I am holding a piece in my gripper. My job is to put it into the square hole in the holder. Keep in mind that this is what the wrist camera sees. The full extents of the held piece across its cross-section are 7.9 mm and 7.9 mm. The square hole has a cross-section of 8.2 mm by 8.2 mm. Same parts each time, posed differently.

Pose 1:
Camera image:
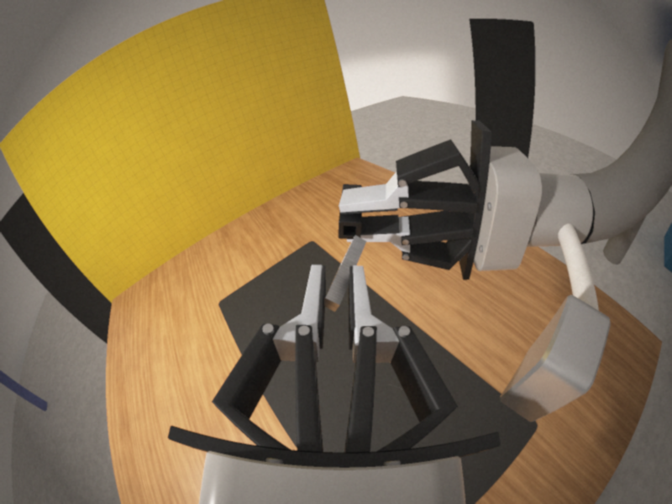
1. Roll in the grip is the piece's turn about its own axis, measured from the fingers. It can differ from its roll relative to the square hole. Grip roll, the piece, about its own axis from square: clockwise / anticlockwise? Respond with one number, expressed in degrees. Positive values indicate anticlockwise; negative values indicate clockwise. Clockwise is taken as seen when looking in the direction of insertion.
-19
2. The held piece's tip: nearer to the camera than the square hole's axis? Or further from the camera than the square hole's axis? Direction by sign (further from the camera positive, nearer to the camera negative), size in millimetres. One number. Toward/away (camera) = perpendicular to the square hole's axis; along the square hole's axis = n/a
-0.4
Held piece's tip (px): (358, 242)
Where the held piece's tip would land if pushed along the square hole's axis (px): (358, 231)

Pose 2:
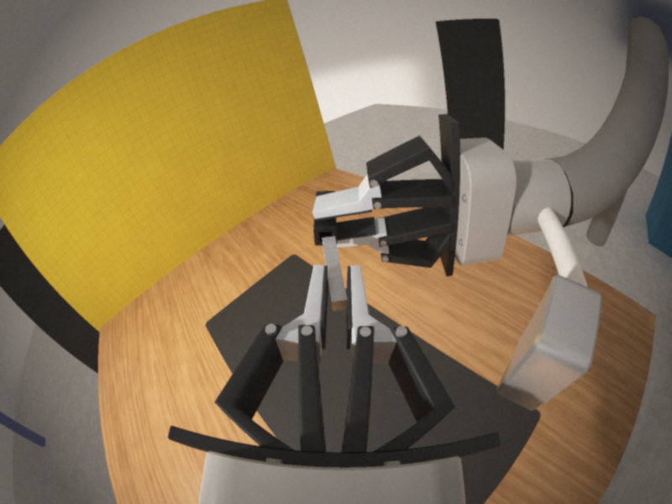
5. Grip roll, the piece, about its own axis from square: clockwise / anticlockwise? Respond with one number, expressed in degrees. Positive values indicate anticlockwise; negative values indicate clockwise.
3
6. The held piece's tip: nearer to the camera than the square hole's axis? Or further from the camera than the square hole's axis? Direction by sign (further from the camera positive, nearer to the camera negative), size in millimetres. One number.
-0.4
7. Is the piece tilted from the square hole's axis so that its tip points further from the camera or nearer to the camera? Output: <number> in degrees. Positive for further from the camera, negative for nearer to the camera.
0
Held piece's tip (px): (328, 242)
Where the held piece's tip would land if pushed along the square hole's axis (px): (328, 236)

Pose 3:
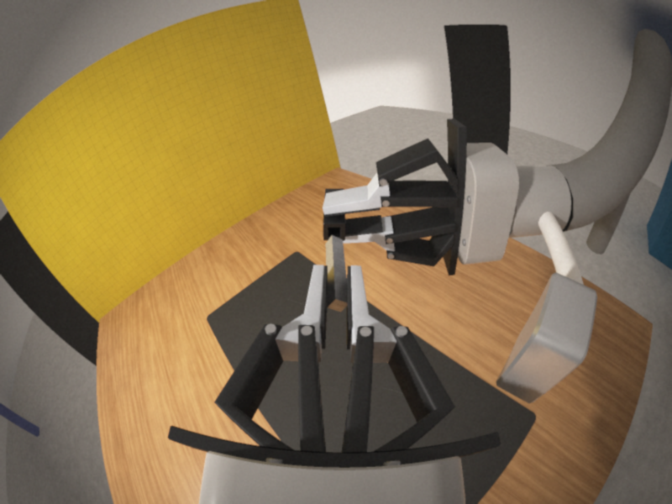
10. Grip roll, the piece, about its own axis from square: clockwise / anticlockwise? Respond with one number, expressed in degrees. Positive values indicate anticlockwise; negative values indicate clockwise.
-31
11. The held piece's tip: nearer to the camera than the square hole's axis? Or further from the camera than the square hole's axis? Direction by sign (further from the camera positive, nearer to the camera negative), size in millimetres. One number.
-1.5
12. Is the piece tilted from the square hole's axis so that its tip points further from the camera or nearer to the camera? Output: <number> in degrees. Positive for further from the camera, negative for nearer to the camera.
0
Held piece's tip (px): (334, 241)
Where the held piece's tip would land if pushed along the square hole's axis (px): (334, 230)

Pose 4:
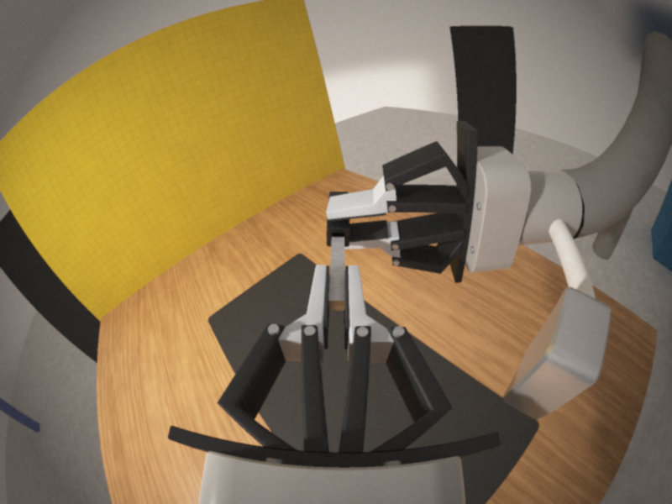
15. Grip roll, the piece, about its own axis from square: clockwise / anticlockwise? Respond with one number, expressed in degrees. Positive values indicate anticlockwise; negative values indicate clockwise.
0
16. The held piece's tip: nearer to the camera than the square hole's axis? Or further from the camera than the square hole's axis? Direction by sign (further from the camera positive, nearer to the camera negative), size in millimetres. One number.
0.0
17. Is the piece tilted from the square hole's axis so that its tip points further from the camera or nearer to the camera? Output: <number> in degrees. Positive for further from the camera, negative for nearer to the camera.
0
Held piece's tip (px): (338, 242)
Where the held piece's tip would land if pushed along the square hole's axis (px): (338, 238)
